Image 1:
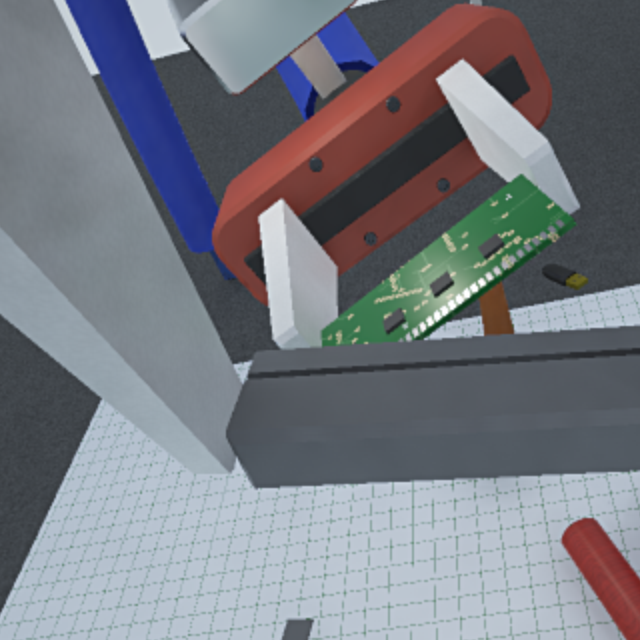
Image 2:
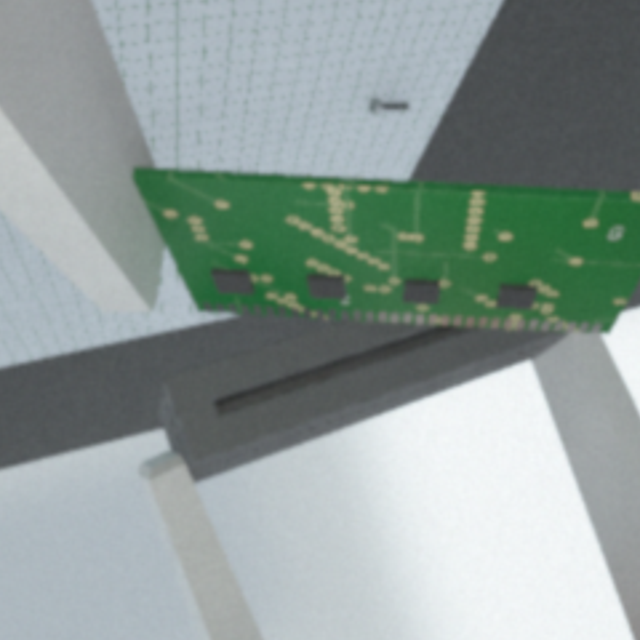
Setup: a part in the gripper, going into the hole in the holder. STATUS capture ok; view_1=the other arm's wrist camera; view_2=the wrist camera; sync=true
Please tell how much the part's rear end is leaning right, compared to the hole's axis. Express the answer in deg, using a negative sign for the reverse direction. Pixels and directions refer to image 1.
-13
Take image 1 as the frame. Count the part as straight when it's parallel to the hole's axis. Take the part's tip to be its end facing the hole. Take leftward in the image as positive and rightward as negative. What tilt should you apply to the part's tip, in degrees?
13°
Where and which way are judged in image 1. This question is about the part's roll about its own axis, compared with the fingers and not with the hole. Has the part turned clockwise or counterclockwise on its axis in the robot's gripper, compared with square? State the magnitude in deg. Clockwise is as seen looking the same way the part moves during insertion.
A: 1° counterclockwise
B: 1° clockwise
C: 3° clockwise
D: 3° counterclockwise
C
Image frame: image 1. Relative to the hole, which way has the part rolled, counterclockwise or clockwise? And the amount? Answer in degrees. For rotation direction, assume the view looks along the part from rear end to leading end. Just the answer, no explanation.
28° clockwise
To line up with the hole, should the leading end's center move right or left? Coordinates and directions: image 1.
Right
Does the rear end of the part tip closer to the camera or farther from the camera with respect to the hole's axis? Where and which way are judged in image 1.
Farther
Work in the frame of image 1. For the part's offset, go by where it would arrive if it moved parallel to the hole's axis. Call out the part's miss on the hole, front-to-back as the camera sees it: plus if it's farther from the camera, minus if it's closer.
+0.9 mm
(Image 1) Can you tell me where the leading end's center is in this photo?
(445, 319)
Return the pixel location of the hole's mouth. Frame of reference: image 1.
(462, 367)
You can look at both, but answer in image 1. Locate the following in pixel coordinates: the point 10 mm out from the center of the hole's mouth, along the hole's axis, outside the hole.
(463, 336)
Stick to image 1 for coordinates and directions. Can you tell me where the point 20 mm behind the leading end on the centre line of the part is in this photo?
(430, 284)
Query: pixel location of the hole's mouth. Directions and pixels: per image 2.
(395, 346)
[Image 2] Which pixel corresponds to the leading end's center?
(403, 319)
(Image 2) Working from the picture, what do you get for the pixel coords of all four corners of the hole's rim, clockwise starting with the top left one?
(216, 398), (540, 291), (546, 303), (221, 412)
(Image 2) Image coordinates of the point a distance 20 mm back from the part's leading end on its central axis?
(403, 260)
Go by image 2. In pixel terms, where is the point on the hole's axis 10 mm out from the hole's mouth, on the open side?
(412, 327)
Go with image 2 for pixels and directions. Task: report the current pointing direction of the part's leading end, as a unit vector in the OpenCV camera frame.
[0.00, 0.44, 0.90]
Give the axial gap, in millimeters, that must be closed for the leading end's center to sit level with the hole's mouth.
16.9 mm
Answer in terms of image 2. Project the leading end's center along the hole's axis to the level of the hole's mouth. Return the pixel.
(374, 351)
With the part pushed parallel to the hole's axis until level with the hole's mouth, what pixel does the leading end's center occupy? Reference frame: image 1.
(442, 369)
